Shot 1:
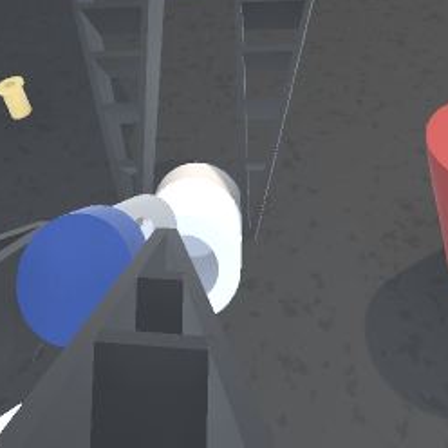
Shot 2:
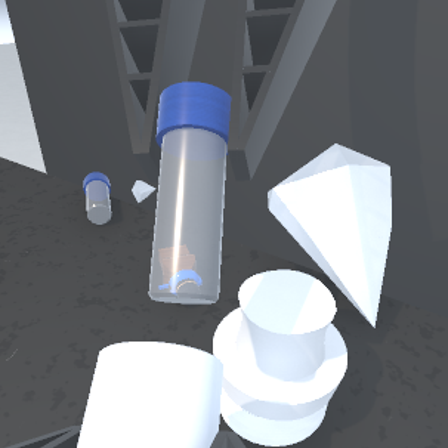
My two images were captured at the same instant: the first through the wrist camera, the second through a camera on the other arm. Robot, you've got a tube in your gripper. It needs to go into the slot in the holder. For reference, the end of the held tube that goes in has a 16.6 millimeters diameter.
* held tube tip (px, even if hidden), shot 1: [146, 227]
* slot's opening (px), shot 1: [184, 268]
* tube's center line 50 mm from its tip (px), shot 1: [79, 274]
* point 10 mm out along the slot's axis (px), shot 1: [179, 290]
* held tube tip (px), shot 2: [183, 300]
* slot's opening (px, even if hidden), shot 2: [162, 361]
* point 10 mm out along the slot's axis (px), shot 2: [168, 325]
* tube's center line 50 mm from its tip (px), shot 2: [197, 112]
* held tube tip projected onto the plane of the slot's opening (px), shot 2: [178, 339]
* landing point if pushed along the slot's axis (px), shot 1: [153, 210]

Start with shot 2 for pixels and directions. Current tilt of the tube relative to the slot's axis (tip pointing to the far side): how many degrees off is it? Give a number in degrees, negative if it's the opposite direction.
+18

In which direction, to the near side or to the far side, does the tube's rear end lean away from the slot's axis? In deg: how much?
near side, 18°

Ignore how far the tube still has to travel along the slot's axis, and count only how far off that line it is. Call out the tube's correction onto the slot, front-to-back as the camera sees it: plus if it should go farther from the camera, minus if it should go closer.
+19 mm

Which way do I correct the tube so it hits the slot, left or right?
left

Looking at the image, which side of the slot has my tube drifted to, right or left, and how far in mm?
Right, 3 mm

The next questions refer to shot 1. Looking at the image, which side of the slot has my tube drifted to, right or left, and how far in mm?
Left, 13 mm
